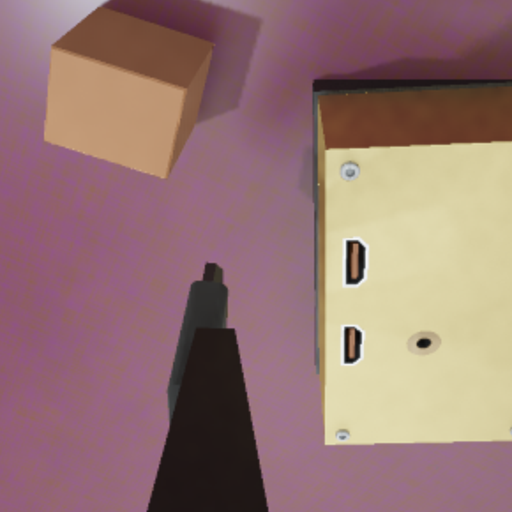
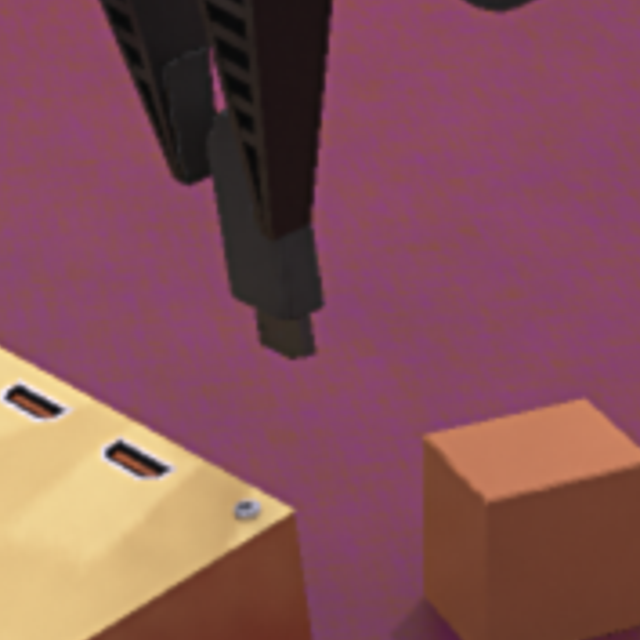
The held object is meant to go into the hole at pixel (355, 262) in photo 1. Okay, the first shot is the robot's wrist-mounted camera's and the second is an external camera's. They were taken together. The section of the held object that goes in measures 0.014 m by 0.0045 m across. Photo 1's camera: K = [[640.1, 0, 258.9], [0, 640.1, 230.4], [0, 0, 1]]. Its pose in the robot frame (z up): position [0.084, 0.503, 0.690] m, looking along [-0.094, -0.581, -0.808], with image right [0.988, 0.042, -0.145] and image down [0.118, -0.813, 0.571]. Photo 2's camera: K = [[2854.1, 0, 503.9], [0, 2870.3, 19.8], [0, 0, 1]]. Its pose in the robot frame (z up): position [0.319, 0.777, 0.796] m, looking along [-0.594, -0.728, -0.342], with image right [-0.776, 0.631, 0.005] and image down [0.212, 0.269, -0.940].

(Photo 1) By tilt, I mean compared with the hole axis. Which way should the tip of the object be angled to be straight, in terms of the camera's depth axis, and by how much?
Away from the camera, 8°
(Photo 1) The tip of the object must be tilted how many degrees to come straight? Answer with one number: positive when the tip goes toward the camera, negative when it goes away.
-8°
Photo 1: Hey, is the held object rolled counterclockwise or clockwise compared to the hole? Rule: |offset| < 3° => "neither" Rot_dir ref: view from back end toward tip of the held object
clockwise
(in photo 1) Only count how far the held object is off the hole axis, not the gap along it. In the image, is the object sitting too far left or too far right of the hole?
Left
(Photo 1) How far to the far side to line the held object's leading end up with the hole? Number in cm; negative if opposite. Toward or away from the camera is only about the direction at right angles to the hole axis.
-0.21
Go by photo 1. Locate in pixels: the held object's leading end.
(214, 281)
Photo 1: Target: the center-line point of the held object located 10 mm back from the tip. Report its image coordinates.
(208, 311)
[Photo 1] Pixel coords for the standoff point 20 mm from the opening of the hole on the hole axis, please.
(364, 315)
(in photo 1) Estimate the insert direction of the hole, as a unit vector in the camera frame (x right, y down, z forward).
[0.02, -0.57, 0.82]
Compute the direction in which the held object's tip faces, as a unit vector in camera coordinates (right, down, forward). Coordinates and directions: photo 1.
[0.09, -0.67, 0.73]
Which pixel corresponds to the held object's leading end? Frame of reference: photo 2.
(285, 348)
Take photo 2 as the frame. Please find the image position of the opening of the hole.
(134, 461)
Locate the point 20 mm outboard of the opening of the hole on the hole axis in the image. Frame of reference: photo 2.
(117, 361)
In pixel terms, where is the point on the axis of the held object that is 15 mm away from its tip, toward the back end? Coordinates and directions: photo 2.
(272, 270)
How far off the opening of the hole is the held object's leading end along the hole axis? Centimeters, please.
0.36 cm
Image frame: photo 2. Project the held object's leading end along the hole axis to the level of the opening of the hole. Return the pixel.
(287, 366)
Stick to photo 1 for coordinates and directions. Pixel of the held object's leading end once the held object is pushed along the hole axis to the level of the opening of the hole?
(215, 272)
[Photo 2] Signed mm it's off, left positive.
-28.8 mm
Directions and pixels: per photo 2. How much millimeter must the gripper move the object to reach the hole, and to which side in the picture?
28.8 mm to the left
